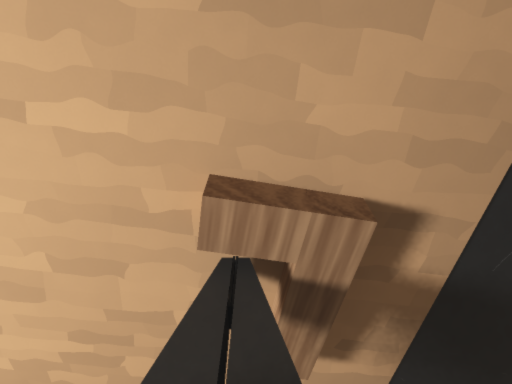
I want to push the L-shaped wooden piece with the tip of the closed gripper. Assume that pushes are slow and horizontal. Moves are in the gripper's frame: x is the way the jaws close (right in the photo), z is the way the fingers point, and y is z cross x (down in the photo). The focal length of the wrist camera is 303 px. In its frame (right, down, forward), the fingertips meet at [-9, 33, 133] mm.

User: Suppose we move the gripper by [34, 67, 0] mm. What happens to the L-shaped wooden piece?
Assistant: It slides, and turns counterclockwise by about 20° (seen from above).

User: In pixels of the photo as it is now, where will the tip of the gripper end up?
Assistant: [304, 359]

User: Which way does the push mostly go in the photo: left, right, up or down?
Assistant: down

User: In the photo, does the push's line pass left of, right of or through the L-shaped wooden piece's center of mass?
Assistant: Left of it

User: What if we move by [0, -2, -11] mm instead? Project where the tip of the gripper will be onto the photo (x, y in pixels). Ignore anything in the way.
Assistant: [234, 281]

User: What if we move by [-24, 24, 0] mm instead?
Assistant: [187, 305]
